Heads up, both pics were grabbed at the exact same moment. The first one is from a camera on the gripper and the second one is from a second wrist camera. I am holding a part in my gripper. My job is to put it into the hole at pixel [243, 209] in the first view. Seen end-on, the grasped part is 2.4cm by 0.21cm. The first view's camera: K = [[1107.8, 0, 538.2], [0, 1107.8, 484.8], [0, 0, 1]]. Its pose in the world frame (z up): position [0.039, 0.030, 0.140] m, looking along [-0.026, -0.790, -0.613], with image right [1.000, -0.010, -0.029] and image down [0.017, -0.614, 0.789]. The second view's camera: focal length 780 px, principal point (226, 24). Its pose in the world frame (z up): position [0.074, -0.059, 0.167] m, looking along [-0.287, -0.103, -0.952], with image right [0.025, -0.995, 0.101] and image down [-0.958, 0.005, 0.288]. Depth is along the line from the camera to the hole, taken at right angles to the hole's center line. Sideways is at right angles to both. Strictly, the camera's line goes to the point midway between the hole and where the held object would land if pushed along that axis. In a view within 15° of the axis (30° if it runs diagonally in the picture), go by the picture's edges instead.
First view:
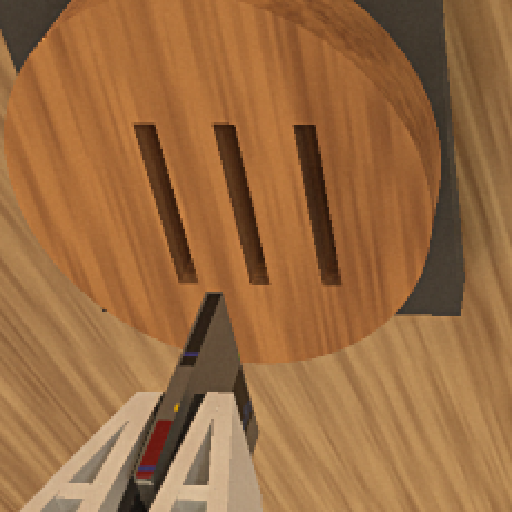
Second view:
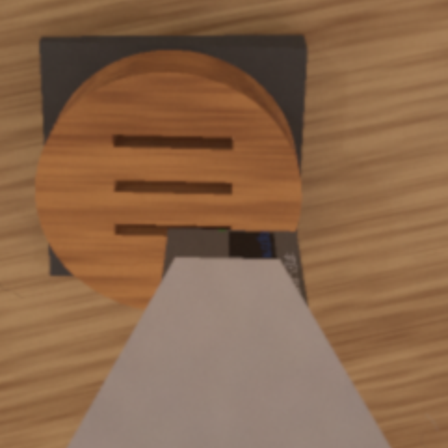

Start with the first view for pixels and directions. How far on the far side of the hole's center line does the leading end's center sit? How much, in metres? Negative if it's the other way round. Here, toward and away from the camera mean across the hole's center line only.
0.0109
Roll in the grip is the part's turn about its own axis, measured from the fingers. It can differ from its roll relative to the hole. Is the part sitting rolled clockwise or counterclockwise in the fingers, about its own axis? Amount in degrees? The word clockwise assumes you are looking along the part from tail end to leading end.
0°
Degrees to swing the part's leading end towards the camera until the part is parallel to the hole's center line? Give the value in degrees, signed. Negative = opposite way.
0
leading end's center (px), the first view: (234, 365)
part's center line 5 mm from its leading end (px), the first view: (225, 390)
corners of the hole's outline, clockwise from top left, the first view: (212, 123), (234, 124), (270, 285), (250, 284)
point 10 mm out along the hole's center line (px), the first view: (226, 252)
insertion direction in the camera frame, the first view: [0.03, -0.72, 0.69]
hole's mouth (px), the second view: (173, 187)
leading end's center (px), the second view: (232, 234)
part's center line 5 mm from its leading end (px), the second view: (232, 249)
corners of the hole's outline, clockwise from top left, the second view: (113, 179), (232, 182), (232, 195), (113, 192)
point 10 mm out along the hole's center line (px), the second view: (169, 212)
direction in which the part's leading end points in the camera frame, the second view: [0.00, -0.29, 0.96]
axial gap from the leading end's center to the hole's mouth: 0.0177 m
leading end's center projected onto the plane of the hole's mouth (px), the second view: (231, 187)
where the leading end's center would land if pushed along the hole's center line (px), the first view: (262, 284)
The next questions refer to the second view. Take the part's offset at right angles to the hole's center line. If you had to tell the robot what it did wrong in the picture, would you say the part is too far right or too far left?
I'd say it's too far right.
